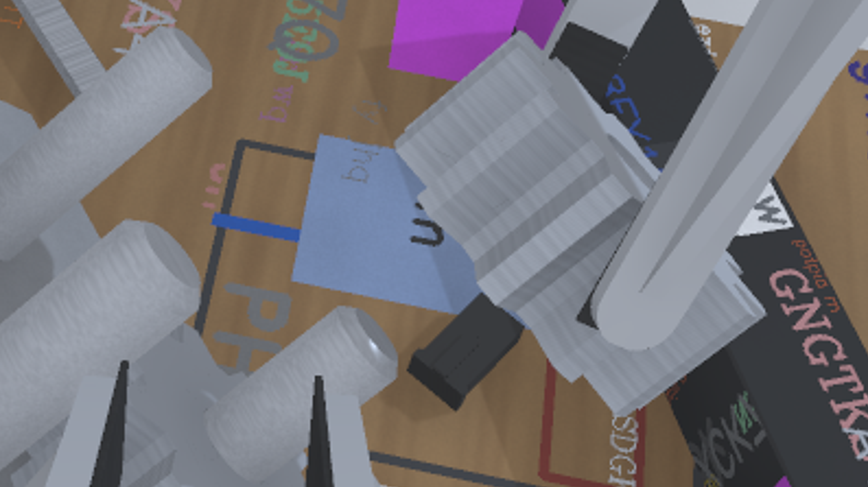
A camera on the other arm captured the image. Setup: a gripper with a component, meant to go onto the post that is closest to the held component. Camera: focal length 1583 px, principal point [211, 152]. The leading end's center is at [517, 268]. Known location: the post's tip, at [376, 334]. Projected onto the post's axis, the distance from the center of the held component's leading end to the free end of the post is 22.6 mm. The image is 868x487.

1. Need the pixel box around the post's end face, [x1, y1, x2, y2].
[355, 308, 398, 361]
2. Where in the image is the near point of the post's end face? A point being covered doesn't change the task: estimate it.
[370, 339]
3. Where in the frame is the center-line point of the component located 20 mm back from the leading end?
[622, 183]
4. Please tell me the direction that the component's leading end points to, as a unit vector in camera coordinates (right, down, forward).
[-0.71, 0.64, 0.29]
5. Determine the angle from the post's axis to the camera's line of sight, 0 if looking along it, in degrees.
76°
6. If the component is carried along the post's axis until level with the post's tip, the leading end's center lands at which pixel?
[400, 357]
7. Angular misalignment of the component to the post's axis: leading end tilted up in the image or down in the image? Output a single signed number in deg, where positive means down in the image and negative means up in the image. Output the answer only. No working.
1
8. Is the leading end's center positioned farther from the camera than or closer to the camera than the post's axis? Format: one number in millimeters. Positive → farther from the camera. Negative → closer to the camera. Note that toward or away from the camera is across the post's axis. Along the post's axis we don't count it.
3.0
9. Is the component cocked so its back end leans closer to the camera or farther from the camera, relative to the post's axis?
closer
